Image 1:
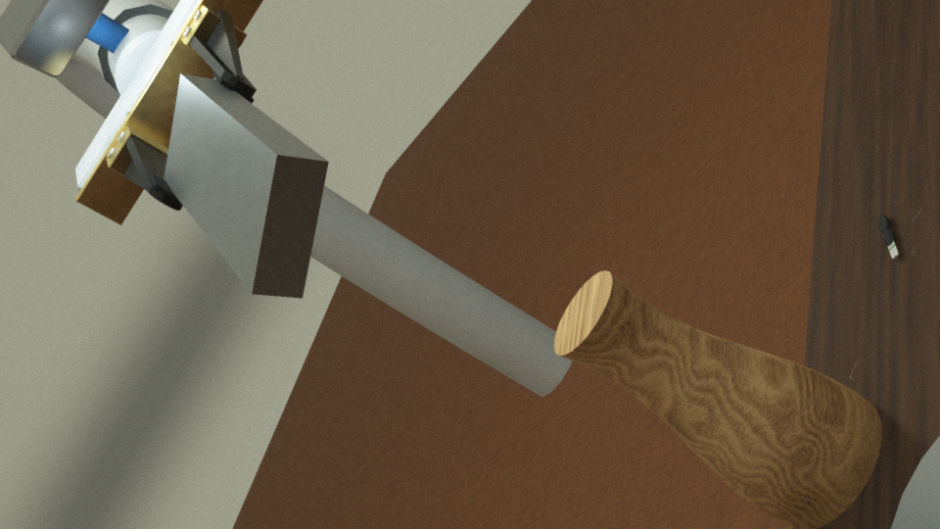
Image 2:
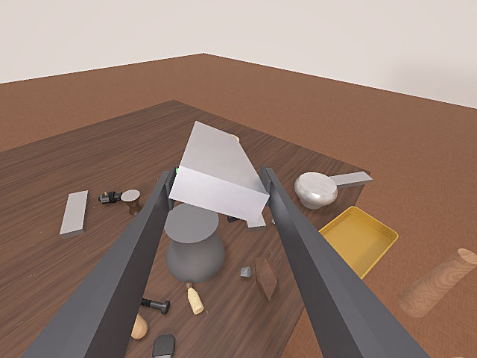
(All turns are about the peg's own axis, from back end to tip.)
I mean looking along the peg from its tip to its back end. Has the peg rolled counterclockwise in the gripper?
Yes
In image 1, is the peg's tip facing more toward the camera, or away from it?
Toward
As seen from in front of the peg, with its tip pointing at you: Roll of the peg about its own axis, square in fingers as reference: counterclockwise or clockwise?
Counterclockwise
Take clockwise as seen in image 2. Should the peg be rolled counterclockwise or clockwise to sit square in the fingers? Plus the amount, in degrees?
Counterclockwise, 22°
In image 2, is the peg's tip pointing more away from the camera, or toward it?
Away
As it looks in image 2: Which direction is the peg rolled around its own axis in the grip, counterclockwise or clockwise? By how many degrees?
Clockwise, 22°
